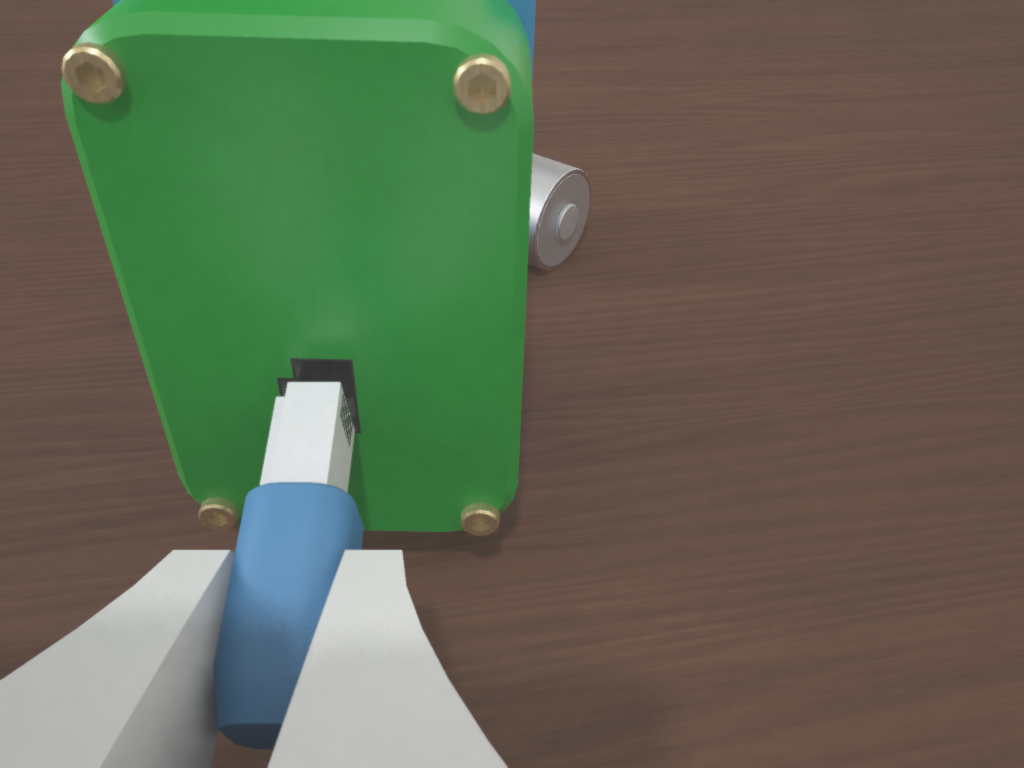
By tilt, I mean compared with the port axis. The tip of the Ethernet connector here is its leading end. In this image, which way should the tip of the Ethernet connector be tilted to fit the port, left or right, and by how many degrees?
Right, 5 degrees

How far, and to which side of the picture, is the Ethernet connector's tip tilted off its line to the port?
5° to the left

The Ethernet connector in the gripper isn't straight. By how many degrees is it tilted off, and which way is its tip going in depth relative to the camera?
15°, tip toward the camera

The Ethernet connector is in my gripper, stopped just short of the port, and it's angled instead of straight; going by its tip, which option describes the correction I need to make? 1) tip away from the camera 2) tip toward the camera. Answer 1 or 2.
1

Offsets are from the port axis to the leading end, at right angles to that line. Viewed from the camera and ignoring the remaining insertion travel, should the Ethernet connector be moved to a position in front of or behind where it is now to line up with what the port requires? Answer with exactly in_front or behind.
behind

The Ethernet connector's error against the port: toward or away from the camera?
Toward

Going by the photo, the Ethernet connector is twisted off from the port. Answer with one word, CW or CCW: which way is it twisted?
CCW
